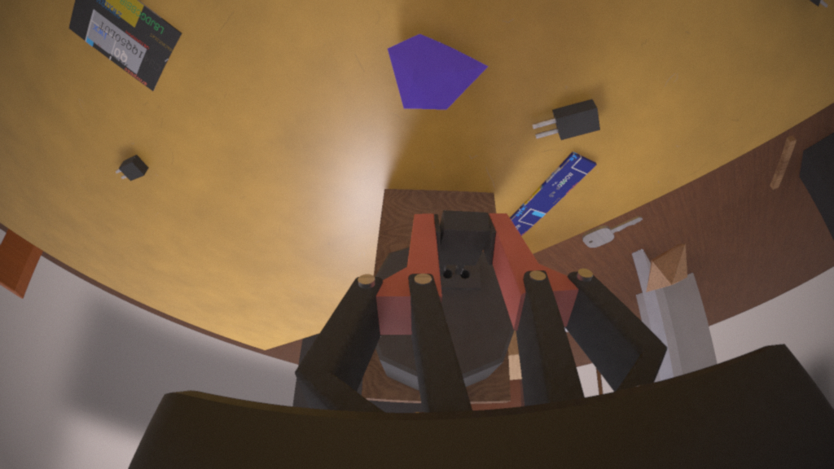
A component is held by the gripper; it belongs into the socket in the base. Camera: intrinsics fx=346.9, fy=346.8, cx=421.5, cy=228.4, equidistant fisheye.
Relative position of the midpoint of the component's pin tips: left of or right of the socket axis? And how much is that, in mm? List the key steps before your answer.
Tip at (449, 271), socket at (456, 273)
Gap along the axis ≈ 1.6 mm
Pushed straight in, it lands at (449, 273)
Its miss has a component of 6.9 px left
Scale that way ≈ 2.17 px/mm
Offset = 6.9 / 2.17 = 3.2 mm
Answer: 3.2 mm left
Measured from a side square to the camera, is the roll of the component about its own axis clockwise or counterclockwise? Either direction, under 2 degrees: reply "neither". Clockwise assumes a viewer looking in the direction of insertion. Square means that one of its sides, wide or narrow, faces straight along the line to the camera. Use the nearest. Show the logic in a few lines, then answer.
Across its tip, its midline runs from (437, 271) to (461, 271)
Square to the camera, that would run from (438, 267) to (461, 275)
So it's rolled about 20° counterclockwise
Answer: counterclockwise
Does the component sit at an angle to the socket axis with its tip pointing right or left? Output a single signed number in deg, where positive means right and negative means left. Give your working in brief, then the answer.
Tip at (449, 271)
30 mm back along its center line: (462, 234)
If it were straight, that would be at (455, 235)
The difference has a component of 6.2 px right
At about 2.61 px/mm, that's 6.2 / 2.61 = 2.4 mm
Its back end leans asin(2.4 / 30) = 5° that way, so its tip points left
Answer: -5
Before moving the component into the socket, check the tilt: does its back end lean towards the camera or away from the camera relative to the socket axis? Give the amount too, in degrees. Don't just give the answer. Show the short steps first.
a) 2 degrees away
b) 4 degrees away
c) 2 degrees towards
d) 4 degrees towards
If it were straight, the component would be seen about 28° from end-on
It's seen about 30° from end-on
Its back end leans 30 - 28 = 2° away from the camera, so its tip points towards the camera
Answer: a
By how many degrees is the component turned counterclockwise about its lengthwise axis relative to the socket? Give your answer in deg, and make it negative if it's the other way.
3
